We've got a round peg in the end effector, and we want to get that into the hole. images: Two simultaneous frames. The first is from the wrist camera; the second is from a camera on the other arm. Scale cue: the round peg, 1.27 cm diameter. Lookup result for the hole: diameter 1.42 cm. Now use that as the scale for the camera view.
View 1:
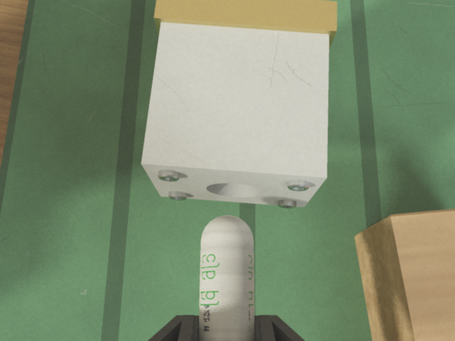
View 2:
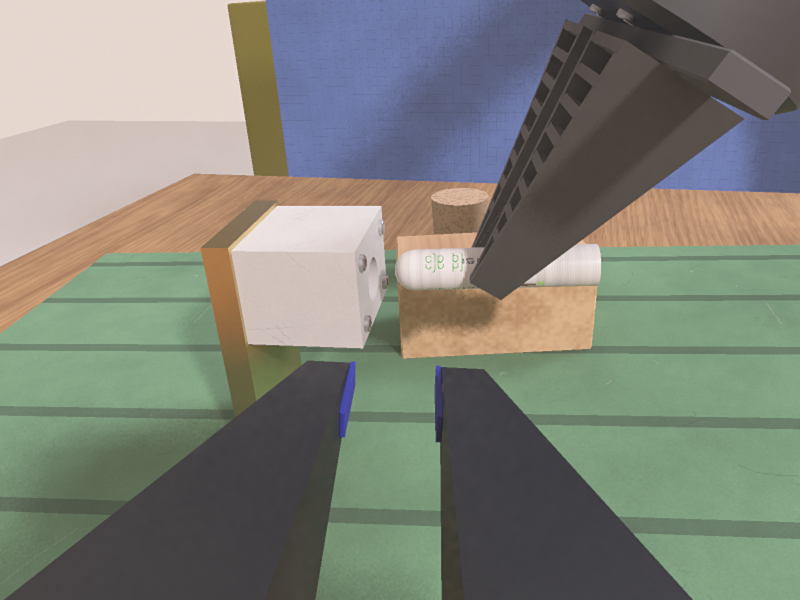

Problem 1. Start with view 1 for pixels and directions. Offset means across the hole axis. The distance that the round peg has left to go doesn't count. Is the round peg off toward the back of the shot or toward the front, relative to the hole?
Toward the front
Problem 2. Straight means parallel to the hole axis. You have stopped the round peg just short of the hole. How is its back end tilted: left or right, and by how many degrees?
Right, 4°
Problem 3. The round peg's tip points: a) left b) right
a
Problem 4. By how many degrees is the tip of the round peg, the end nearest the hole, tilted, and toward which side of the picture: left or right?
4° to the left
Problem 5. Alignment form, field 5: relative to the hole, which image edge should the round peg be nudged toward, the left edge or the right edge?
Right edge
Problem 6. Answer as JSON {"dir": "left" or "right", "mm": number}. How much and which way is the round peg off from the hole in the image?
{"dir": "left", "mm": 1.1}
